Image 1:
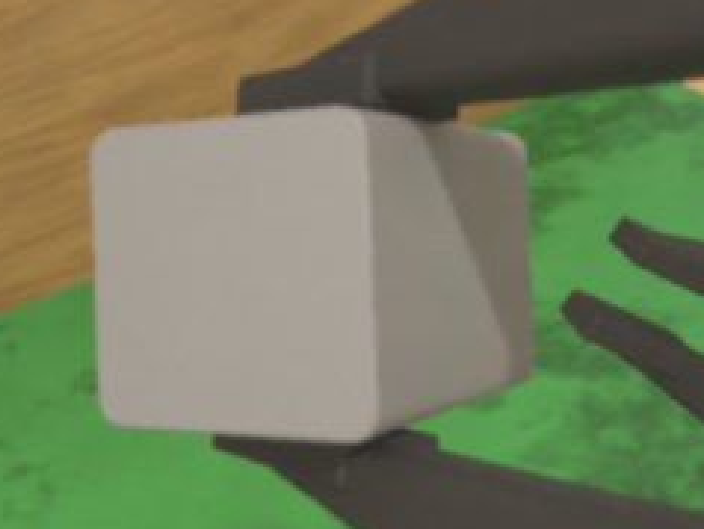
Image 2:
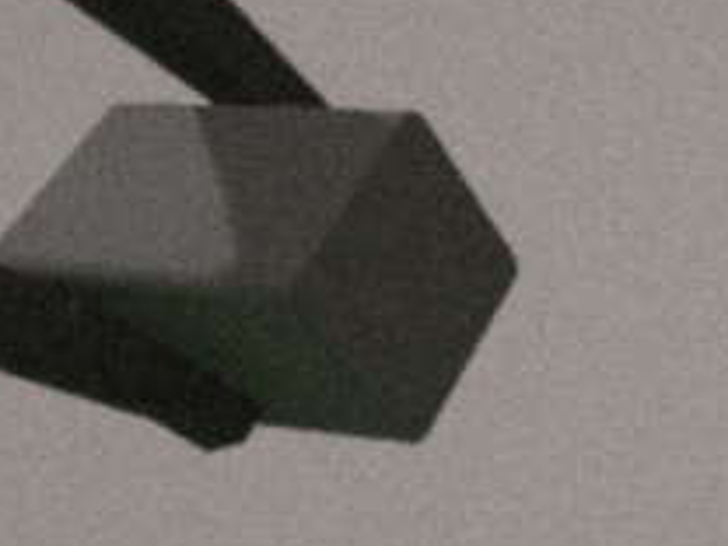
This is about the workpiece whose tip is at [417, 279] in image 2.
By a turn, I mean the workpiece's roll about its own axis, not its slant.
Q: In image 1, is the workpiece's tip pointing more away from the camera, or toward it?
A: Away
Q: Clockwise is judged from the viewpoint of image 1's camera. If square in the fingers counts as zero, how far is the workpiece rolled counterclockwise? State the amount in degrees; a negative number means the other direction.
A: +5
